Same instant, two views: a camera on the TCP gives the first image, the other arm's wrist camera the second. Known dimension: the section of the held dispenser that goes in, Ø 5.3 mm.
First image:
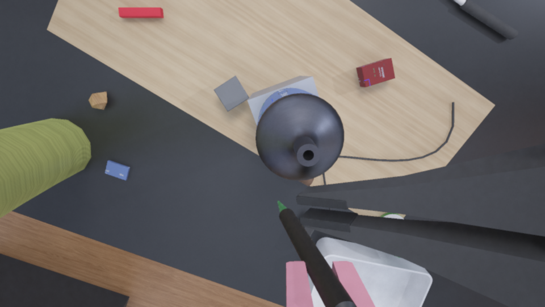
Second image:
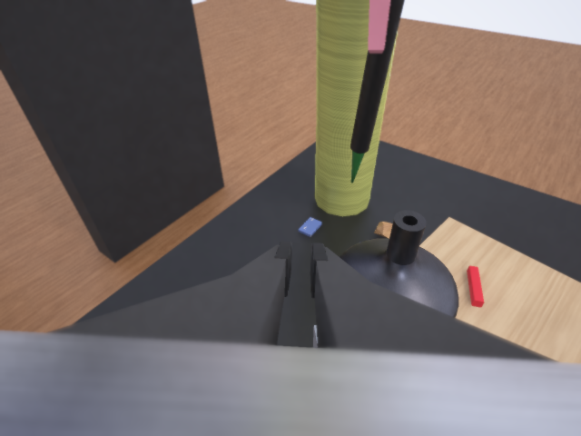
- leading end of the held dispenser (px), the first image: [278, 201]
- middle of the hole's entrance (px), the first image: [308, 155]
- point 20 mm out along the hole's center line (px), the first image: [314, 166]
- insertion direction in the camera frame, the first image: [0.00, -0.27, 0.96]
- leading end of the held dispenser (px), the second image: [352, 182]
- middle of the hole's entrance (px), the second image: [410, 220]
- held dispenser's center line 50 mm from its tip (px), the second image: [374, 76]
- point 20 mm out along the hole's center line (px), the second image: [421, 179]
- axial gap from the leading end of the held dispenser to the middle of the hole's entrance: 3 mm
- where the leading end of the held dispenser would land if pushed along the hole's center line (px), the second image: [351, 188]
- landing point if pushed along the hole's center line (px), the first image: [278, 199]
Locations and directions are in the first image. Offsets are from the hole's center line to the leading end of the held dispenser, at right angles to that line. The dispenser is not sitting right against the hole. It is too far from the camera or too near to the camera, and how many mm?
Too far from the camera, by 20 mm.
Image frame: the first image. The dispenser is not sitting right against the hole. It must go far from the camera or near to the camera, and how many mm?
Near to the camera, by 20 mm.
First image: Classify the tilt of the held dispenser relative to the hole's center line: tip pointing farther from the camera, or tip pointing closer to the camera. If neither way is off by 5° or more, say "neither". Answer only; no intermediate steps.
neither
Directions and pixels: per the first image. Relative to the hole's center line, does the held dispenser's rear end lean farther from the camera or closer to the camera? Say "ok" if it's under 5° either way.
ok
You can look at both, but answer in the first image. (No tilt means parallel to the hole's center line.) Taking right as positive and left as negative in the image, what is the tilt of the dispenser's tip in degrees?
-10°
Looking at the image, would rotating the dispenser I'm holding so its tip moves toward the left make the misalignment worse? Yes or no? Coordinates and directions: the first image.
Yes
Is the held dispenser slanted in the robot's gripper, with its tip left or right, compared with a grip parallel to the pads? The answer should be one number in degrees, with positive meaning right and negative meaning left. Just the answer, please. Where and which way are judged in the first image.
-9
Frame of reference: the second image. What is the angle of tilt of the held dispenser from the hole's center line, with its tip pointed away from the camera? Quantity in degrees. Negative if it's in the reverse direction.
+9
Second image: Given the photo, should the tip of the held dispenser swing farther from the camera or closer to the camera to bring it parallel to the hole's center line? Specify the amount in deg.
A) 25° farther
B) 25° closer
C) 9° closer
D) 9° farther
C
